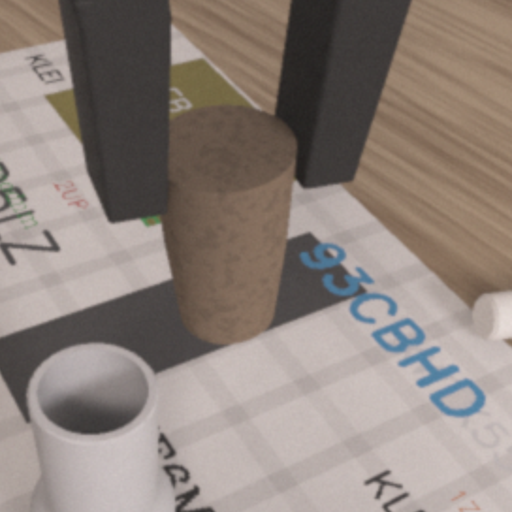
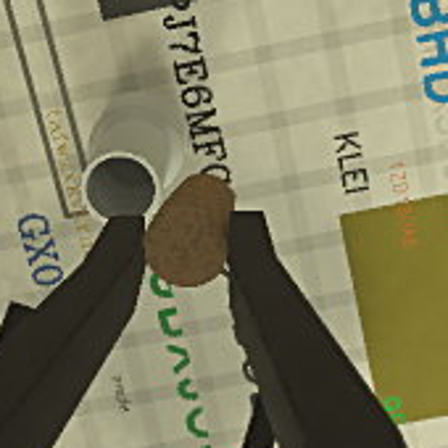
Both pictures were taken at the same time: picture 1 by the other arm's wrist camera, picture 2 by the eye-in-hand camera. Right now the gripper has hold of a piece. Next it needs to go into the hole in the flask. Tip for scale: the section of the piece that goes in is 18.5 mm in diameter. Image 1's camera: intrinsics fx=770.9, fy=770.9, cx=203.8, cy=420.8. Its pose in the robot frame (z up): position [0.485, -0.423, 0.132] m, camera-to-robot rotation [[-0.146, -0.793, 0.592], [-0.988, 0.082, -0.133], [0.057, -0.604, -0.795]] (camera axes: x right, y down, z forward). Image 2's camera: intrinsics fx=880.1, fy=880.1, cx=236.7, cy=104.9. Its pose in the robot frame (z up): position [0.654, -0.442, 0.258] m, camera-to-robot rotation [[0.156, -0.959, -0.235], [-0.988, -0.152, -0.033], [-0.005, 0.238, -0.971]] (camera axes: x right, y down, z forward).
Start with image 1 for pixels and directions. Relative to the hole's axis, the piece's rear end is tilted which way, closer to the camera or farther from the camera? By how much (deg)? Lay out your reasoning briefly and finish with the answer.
Tip at (227, 308)
30 mm back along its center line: (223, 152)
If it were straight, that would be at (244, 149)
The difference has a component of 2.9 px closer to the camera
At about 4.34 px/mm, that's 2.9 / 4.34 = 0.7 mm
Its rear end leans asin(0.7 / 30) = 1° that way, so its tip points farther from the camera
So: 1° closer
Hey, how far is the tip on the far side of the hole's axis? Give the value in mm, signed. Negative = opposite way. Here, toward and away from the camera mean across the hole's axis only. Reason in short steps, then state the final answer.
Image 1: tip at (227, 308), hole at (93, 390)
Image 2: tip at (204, 201), hole at (120, 189)
Let g be the gap along the axis, d the offset away from image 1's camera, and s the offset to the right in image 1
s ≈ 22.4 mm
In image 1 it looks 11.6 mm out along the axis: 0.64 g + 0.76 d - 0.1 s = 11.6
In image 2 it looks -5.0 mm out along the axis: 0.35 g - 0.93 d - 0.11 s = -5.0
Solving: g = 12.7 mm, d = 7.5 mm
So: 7.5
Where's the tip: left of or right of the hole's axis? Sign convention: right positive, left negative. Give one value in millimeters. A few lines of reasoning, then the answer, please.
Tip at (227, 308), hole at (93, 390)
Gap along the axis ≈ 12.7 mm
Pushed straight in, it lands at (221, 359)
Its miss has a component of 127.6 px right
Scale that way ≈ 5.71 px/mm
Offset = 127.6 / 5.71 = 22.3 mm
So: 22.3
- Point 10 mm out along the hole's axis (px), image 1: (89, 350)
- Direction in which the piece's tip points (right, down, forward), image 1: [0.04, 0.58, 0.81]
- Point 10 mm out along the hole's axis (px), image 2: (115, 202)
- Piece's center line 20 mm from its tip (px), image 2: (192, 229)
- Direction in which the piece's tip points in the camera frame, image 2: [0.10, -0.23, 0.97]
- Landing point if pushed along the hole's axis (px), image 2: (206, 185)
